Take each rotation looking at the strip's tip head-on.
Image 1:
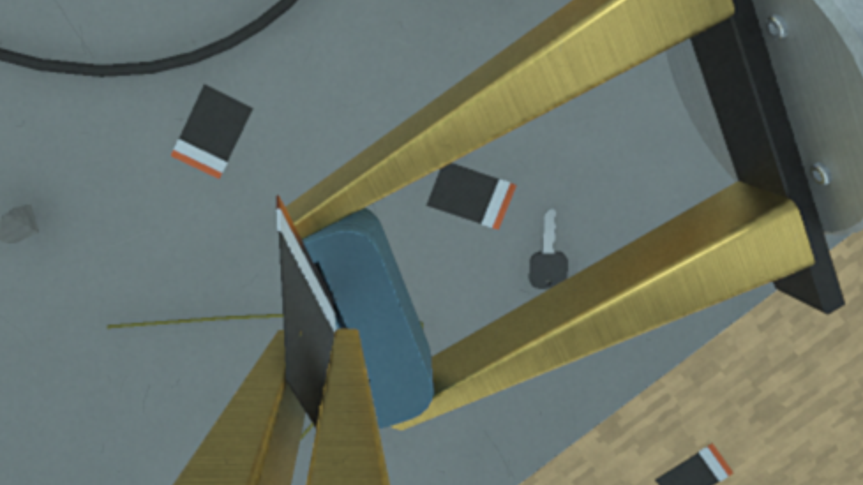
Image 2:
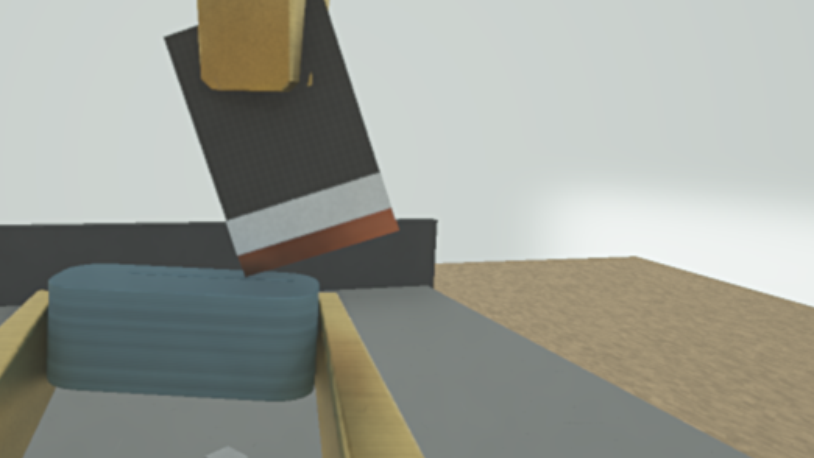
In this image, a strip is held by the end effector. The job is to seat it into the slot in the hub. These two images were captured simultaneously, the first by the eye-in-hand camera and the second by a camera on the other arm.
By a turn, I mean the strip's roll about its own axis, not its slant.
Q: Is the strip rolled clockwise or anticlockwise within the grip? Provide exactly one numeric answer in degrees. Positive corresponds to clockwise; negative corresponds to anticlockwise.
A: +17
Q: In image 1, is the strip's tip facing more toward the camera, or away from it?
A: Away
